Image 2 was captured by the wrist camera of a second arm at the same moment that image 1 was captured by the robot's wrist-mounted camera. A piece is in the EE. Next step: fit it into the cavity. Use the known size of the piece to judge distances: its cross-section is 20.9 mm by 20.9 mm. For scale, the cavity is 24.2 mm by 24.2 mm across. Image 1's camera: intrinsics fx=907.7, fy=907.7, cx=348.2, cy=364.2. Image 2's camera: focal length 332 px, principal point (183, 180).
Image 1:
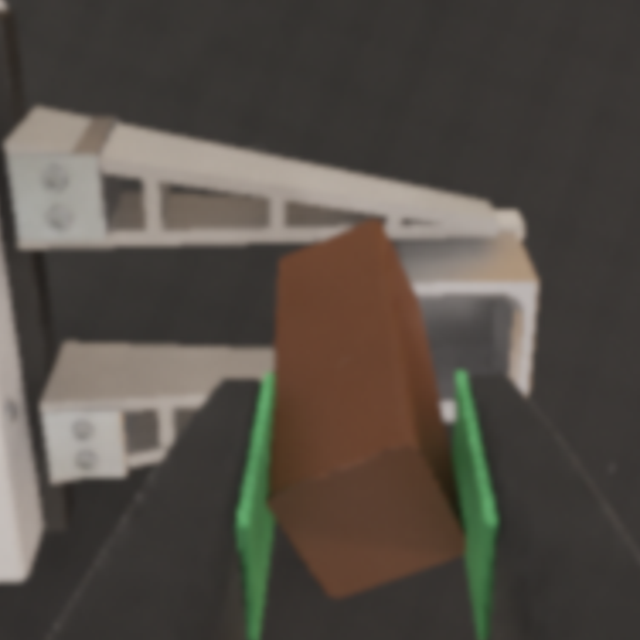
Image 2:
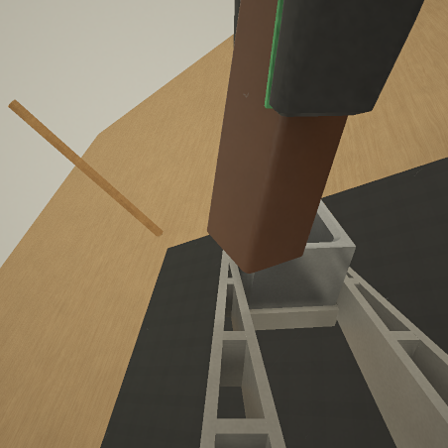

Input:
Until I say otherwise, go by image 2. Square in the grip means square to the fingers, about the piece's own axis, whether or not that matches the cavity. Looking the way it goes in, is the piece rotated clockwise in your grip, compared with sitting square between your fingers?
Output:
No
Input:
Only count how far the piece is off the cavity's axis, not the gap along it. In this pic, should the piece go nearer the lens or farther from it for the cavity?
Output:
Farther
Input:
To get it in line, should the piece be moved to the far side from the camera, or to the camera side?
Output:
To the far side from the camera, 26.8 mm.
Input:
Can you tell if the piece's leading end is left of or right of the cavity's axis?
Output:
left
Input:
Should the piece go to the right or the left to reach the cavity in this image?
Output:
The right
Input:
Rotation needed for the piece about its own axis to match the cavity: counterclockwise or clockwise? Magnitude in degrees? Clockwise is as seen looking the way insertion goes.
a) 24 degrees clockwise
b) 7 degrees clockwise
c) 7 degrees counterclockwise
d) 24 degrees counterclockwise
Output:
a
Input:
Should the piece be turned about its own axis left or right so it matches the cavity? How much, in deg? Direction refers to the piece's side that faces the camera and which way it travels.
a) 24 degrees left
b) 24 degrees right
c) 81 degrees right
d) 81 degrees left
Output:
a
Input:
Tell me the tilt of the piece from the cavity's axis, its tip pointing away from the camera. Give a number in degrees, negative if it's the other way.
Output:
-4
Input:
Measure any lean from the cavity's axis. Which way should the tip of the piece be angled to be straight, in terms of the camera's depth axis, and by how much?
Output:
Away from the camera, 4°
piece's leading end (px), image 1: (350, 283)
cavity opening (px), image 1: (453, 355)
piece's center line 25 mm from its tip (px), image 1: (356, 355)
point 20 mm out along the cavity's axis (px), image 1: (463, 406)
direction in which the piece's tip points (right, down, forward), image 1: [-0.04, -0.55, 0.83]
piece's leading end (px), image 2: (253, 242)
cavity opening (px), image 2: (290, 217)
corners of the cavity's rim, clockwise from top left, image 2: (249, 199), (310, 197), (339, 237), (266, 240)
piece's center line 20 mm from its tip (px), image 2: (267, 181)
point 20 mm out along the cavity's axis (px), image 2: (301, 168)
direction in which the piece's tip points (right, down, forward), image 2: [-0.09, 0.88, 0.46]
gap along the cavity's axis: 7.4 mm
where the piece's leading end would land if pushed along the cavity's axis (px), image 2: (250, 260)
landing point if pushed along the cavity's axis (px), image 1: (350, 268)
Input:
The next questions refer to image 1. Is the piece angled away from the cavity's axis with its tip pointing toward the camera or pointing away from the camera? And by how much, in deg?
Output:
5 degrees toward
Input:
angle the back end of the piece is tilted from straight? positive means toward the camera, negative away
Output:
-5°
